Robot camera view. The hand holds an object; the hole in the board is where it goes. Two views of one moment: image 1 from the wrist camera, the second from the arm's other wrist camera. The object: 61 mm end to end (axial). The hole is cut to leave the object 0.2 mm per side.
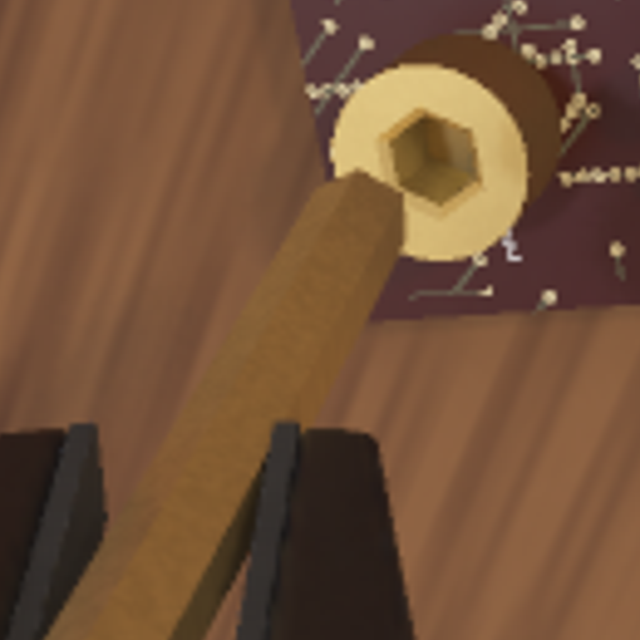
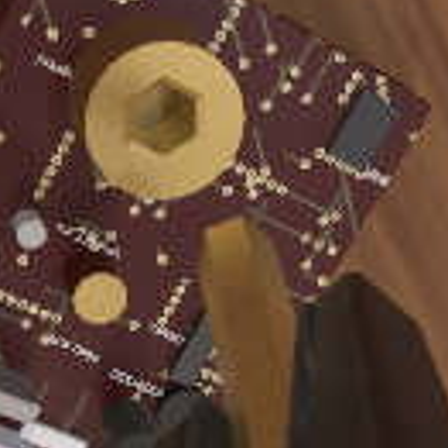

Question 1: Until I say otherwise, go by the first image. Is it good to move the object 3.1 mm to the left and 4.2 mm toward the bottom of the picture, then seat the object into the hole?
Not yet. Swing the object's back end 5.6 degrees to the left and 7.6 degrees toward the top of the picture, pivoting on its tip. Turn it 9.9 degrees anticlockwise, as seen from its back end. Then make that move, and slide it straight in.
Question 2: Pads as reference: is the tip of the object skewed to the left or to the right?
right
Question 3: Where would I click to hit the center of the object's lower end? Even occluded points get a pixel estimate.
(363,211)
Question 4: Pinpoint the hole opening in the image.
(429,164)
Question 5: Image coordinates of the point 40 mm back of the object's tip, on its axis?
(186,531)
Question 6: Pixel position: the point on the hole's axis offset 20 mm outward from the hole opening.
(340,247)
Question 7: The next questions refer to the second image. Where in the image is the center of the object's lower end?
(234,251)
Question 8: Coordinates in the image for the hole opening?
(165,122)
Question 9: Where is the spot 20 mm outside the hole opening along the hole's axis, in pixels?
(213,189)
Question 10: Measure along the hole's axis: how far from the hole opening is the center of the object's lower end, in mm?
23.1 mm
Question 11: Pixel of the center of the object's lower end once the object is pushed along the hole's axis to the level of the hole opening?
(178,168)
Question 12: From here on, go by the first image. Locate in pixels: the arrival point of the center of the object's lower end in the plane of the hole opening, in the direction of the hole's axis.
(464,117)
